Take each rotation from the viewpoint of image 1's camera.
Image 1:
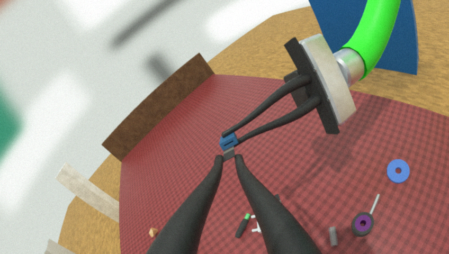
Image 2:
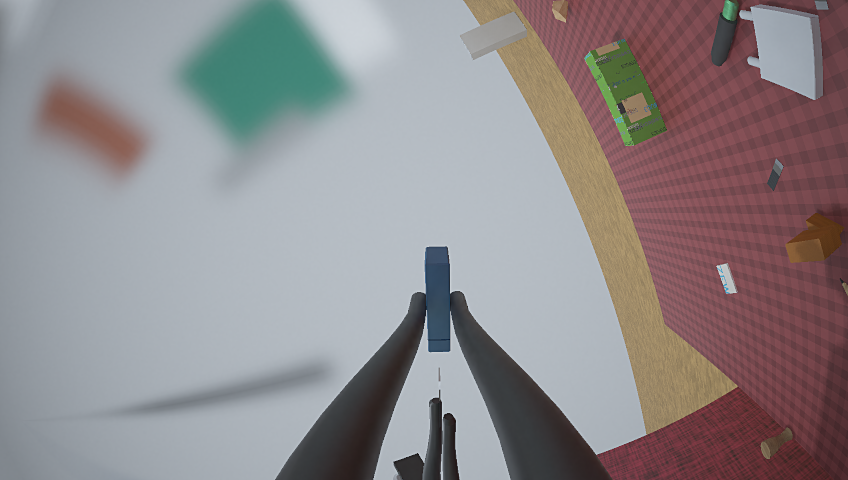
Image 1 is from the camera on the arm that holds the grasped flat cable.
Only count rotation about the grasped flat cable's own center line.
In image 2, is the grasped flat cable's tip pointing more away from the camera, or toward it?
toward
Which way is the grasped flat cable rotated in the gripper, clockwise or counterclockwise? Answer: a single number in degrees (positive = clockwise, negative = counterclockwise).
-27
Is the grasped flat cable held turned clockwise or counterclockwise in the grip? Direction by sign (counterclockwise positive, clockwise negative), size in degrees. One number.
27
